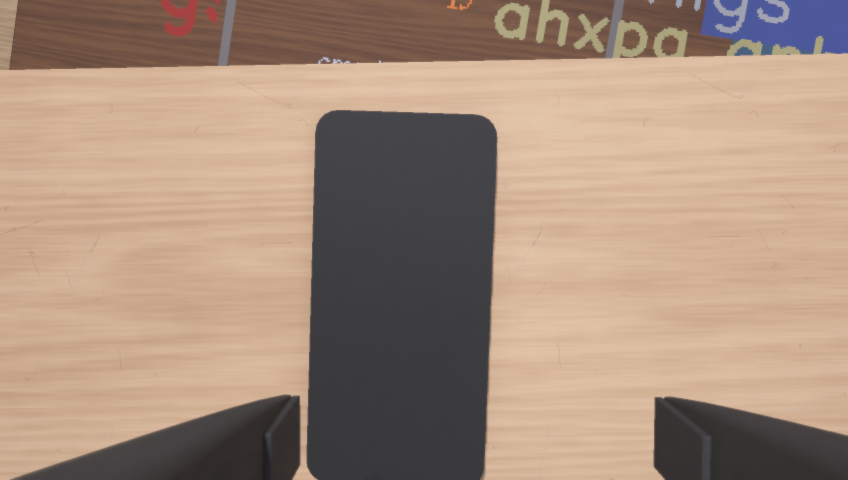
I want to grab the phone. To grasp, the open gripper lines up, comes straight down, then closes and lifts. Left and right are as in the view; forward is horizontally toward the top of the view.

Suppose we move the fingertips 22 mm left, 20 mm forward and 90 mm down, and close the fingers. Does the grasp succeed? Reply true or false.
true
